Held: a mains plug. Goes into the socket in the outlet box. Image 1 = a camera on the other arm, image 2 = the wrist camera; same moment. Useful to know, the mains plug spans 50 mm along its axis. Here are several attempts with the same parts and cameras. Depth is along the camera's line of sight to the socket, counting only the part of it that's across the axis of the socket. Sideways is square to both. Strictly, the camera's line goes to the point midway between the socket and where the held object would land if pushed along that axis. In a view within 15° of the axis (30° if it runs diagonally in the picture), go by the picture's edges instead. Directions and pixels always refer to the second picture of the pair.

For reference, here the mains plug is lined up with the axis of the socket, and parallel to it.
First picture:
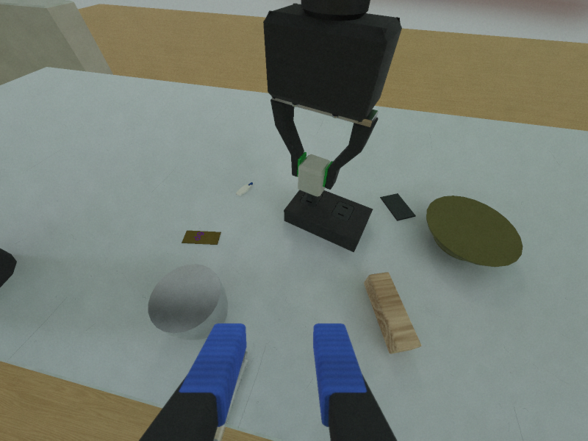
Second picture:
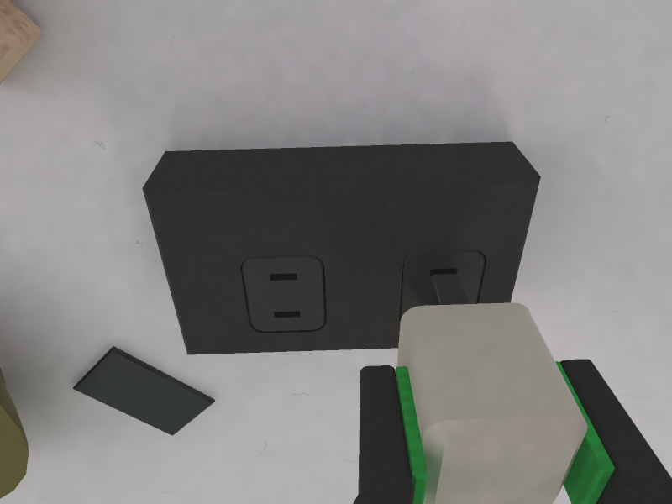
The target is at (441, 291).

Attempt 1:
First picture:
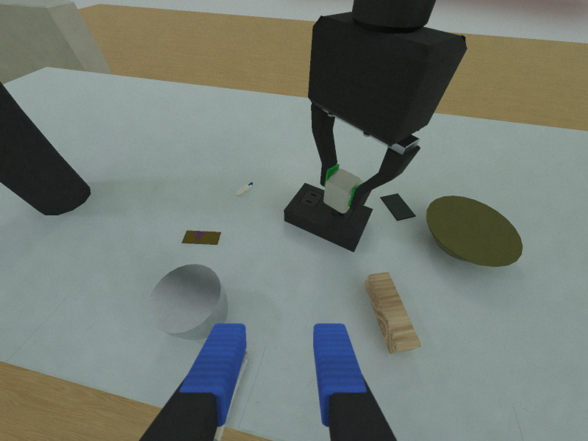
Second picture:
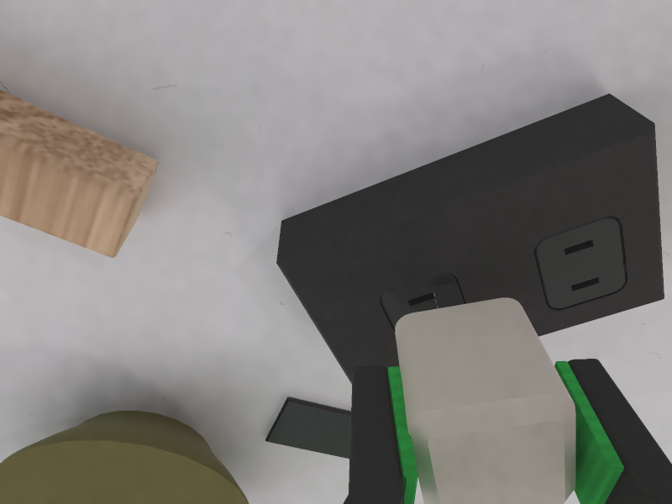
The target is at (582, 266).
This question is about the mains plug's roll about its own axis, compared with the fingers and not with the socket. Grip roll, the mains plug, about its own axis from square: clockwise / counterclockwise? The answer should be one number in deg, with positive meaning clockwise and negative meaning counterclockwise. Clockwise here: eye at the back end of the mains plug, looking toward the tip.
-12

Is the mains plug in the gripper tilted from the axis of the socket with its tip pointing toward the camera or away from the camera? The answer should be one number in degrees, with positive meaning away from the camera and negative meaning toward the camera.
+8

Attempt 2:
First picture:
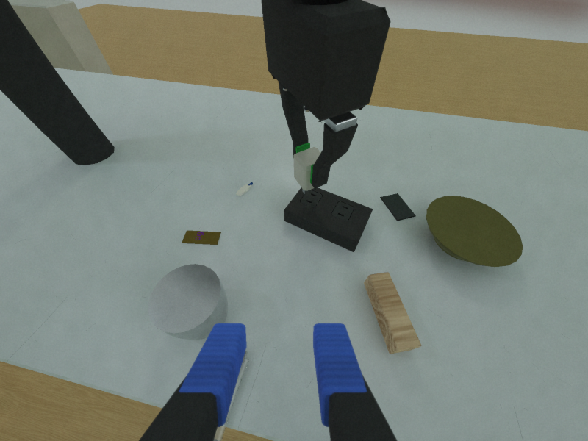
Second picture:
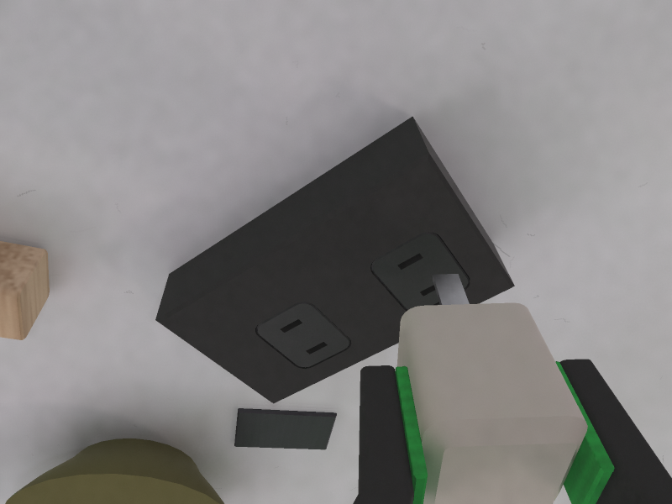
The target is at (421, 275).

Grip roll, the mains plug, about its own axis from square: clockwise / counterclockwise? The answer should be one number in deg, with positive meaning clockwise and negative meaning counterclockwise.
0

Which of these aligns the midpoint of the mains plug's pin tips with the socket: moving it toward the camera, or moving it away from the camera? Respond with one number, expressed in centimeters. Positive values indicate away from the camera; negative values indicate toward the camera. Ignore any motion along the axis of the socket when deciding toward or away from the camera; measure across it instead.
+0.12

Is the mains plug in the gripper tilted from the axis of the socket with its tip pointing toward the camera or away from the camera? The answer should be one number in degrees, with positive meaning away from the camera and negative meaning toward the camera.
+4
